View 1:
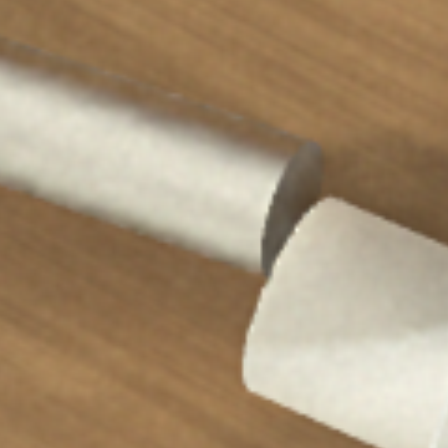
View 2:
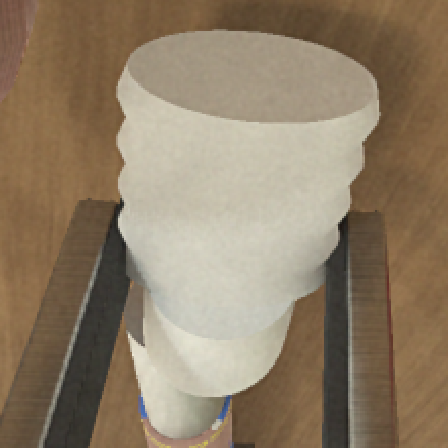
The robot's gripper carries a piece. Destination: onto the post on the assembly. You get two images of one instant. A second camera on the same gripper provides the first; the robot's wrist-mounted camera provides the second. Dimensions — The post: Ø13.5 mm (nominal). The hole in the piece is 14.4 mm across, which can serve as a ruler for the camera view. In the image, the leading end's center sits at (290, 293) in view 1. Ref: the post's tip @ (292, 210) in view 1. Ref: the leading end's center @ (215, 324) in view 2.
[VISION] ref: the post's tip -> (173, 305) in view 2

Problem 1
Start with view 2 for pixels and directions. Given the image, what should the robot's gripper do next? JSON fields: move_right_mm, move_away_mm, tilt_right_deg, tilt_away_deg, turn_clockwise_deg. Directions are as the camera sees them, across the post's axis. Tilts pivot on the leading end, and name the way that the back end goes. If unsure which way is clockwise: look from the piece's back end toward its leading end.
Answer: {"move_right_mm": -5.5, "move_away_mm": 4.9, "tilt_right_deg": -5, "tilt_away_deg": 0, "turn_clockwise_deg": 0}
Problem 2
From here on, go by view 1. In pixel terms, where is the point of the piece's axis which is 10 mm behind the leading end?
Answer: (388, 336)
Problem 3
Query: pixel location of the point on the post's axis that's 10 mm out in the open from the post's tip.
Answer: (392, 244)
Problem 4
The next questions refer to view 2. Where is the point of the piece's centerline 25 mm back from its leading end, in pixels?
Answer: (229, 235)
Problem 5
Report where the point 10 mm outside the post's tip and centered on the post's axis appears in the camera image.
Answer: (168, 273)
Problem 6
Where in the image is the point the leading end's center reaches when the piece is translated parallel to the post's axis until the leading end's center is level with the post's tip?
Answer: (216, 331)
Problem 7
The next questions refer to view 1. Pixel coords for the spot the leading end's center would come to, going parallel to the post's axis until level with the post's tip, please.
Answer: (266, 285)
